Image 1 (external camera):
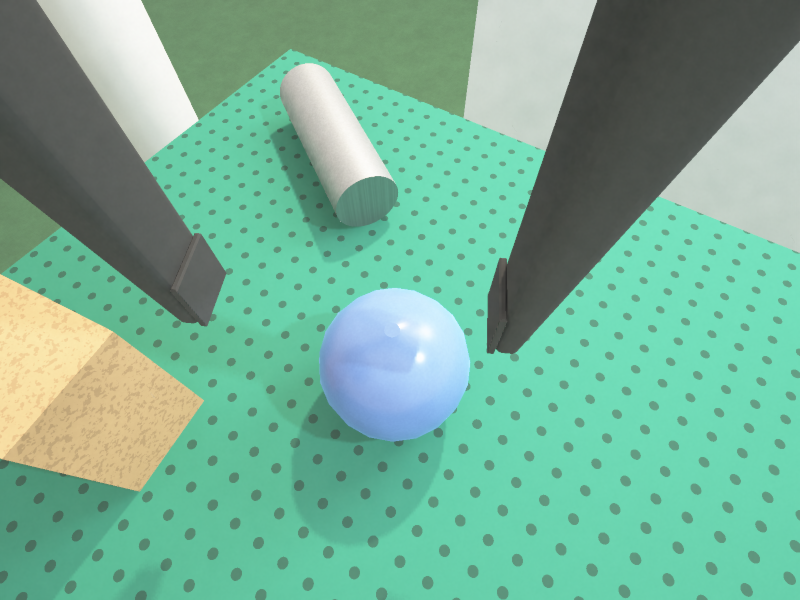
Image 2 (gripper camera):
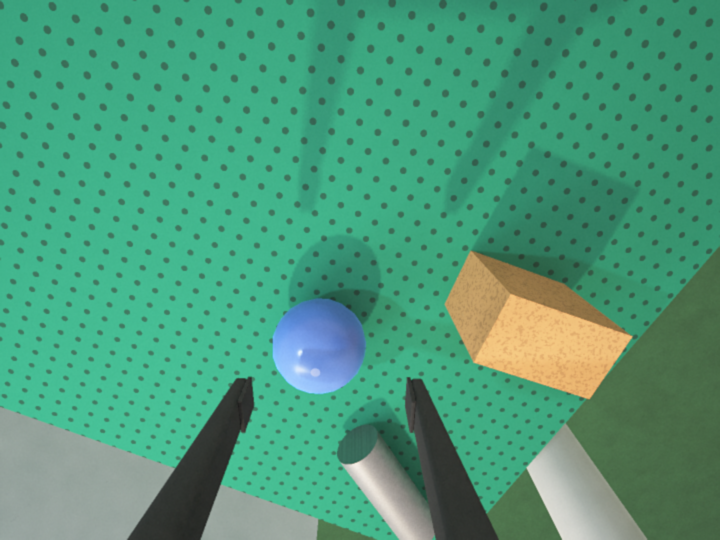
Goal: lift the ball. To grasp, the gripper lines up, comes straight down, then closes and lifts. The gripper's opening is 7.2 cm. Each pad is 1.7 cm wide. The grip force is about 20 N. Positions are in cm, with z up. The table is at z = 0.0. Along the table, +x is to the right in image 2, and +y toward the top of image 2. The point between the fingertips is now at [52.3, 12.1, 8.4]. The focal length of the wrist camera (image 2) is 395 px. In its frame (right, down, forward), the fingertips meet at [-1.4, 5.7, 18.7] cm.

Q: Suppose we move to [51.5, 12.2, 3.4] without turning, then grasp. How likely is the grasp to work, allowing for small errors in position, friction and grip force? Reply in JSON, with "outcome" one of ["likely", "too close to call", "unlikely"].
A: {"outcome": "likely"}

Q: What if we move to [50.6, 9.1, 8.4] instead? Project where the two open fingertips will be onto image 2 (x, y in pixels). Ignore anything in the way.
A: [224, 441] and [368, 441]

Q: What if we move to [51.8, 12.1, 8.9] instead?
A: [239, 397] and [395, 398]
